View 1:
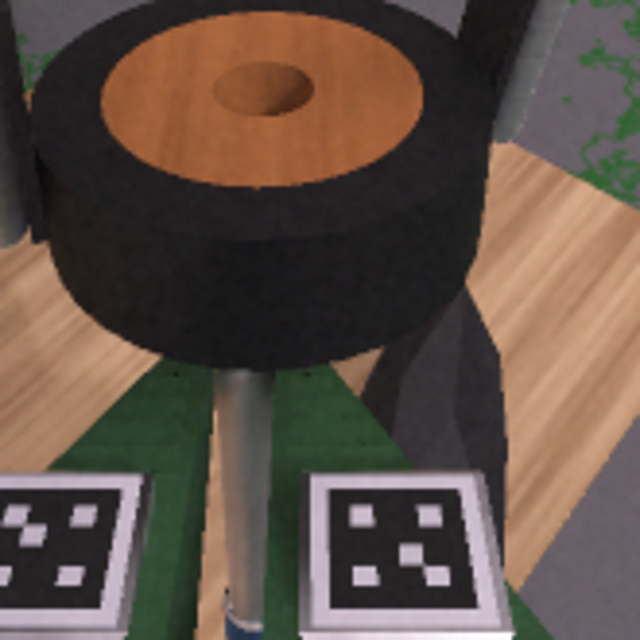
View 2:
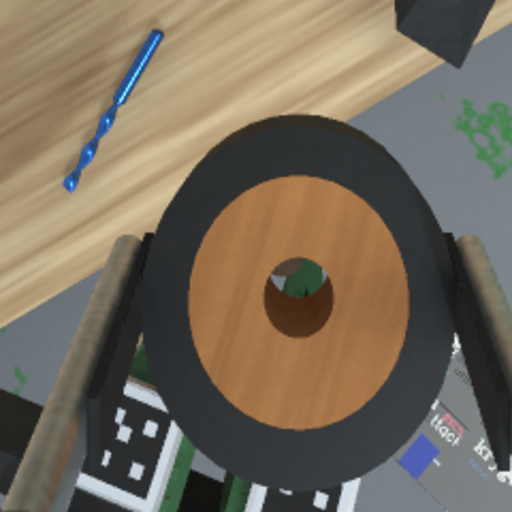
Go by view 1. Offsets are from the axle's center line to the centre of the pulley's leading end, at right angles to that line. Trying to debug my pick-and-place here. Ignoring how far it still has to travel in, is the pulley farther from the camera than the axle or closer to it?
Farther
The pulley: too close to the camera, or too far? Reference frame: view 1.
Too far
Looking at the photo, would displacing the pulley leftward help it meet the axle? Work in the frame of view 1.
Yes
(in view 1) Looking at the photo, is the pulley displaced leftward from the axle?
No
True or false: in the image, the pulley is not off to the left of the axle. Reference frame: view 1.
True
